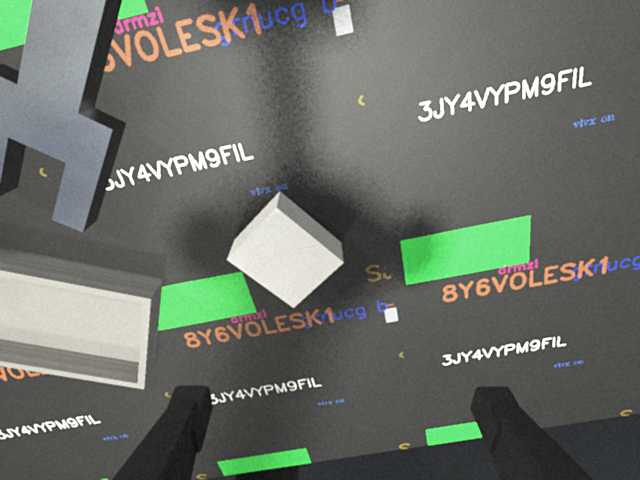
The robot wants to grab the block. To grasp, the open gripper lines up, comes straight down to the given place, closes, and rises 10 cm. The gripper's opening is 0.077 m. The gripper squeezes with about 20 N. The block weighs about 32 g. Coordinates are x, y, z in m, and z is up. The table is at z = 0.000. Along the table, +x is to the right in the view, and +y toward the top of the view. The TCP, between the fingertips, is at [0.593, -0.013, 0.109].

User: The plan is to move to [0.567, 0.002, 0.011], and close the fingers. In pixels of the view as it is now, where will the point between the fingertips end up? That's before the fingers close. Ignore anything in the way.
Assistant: [278, 216]

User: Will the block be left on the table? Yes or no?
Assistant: Yes

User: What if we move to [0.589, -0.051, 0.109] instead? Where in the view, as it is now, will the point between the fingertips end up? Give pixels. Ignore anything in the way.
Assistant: [326, 476]

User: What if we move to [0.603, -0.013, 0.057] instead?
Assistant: [358, 293]

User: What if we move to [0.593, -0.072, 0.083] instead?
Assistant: [335, 445]

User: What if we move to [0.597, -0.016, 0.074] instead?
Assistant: [347, 327]

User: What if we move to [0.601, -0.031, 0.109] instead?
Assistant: [366, 437]

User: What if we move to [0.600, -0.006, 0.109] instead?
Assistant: [366, 381]

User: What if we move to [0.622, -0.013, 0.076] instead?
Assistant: [415, 323]

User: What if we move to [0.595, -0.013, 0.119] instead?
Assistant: [353, 425]
